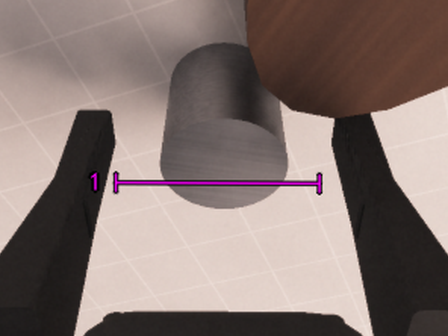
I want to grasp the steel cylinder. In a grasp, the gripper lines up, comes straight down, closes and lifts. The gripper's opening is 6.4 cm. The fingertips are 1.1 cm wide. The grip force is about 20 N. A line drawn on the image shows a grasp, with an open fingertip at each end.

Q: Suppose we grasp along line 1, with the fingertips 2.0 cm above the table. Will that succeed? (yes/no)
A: no
